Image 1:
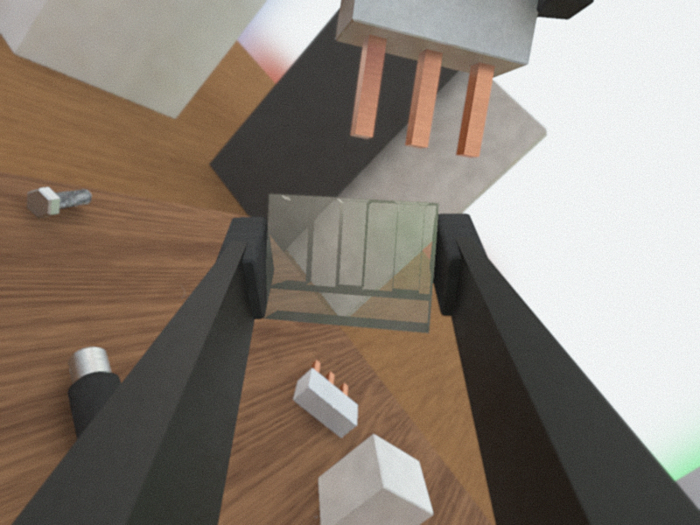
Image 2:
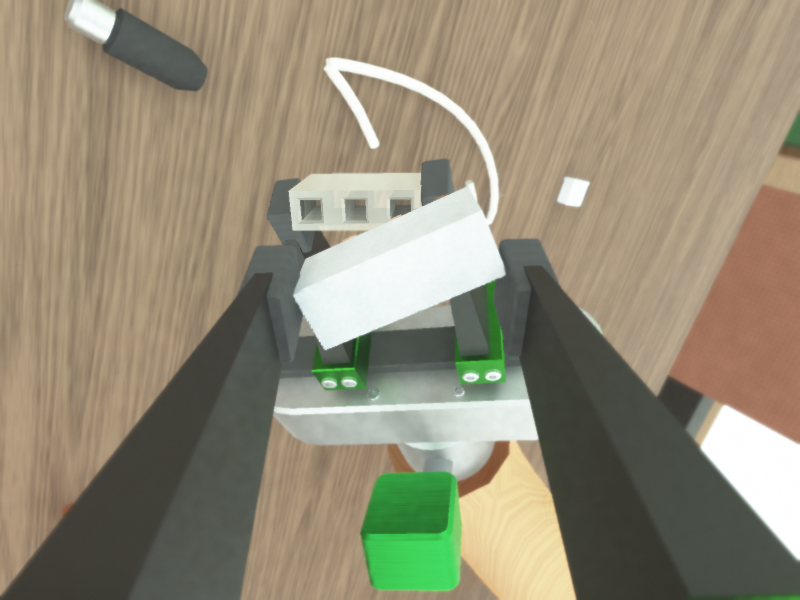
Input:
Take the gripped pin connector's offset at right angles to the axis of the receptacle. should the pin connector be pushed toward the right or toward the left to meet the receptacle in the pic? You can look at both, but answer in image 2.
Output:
toward the left

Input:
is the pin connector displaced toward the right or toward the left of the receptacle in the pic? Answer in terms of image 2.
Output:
toward the right

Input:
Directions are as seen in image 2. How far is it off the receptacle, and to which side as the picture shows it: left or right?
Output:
12 mm to the right

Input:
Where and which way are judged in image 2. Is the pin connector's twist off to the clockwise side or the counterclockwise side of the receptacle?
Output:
counterclockwise

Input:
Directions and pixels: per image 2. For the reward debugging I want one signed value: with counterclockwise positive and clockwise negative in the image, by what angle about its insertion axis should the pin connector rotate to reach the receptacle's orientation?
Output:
-23.2°

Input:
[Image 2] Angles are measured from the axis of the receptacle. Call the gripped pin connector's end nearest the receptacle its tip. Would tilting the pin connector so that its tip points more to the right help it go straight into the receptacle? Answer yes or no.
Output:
yes

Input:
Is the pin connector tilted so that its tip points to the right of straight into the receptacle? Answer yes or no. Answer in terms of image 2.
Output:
no

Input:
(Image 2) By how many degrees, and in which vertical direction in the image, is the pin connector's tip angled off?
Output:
2.4° up

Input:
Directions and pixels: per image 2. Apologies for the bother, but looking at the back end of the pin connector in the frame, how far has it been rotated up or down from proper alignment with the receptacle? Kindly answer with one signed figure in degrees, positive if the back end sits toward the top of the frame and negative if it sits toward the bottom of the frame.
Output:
-2.4°

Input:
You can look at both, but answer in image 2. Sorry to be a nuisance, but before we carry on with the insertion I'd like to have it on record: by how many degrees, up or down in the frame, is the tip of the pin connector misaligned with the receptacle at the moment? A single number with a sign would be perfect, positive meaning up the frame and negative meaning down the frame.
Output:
+2.4°

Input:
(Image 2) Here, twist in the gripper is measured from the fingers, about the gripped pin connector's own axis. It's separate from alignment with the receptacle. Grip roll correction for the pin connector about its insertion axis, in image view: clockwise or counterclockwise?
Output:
clockwise

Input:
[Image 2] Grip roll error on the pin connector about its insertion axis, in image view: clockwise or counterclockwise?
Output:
counterclockwise

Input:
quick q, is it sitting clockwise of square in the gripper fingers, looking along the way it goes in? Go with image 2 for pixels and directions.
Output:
no
